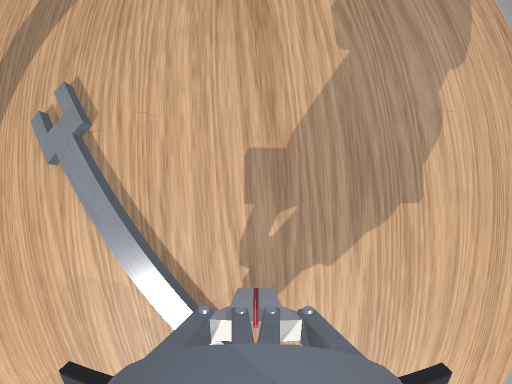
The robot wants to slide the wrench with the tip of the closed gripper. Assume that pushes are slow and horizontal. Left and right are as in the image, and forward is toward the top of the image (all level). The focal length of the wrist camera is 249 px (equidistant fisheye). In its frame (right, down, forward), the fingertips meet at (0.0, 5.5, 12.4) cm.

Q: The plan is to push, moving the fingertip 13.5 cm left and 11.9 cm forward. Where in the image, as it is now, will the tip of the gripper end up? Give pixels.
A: (57, 99)

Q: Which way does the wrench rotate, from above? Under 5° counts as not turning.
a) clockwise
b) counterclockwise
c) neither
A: b
